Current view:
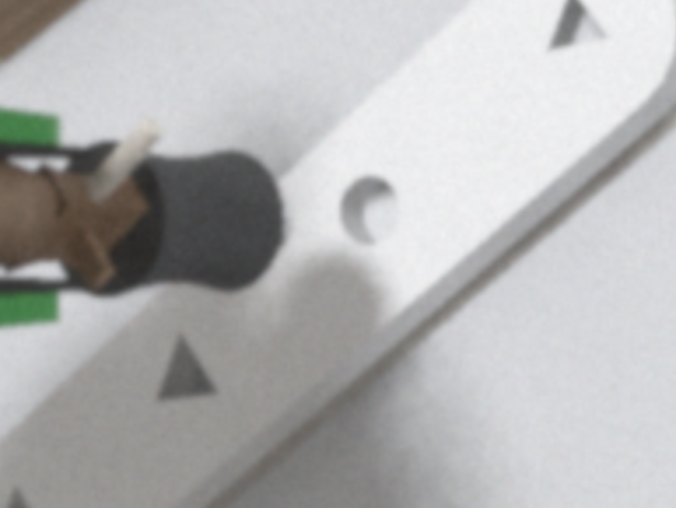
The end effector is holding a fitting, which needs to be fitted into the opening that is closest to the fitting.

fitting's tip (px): (266, 221)
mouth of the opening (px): (369, 210)
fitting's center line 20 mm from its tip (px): (142, 219)
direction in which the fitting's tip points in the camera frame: [0.50, -0.01, 0.87]
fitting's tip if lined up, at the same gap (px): (266, 198)
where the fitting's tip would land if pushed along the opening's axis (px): (369, 230)
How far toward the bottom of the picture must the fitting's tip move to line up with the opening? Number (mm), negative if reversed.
-3
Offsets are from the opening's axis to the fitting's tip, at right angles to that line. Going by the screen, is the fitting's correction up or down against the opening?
The correction is up on the screen.
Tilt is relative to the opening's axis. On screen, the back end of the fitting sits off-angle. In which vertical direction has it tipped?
Down
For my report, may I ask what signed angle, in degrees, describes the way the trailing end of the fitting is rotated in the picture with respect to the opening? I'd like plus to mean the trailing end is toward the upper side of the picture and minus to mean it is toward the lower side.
-3°
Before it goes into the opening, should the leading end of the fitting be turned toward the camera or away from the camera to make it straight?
away
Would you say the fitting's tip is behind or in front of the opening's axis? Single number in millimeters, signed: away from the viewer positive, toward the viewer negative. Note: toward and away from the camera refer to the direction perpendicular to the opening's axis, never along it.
0
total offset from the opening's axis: 3 mm
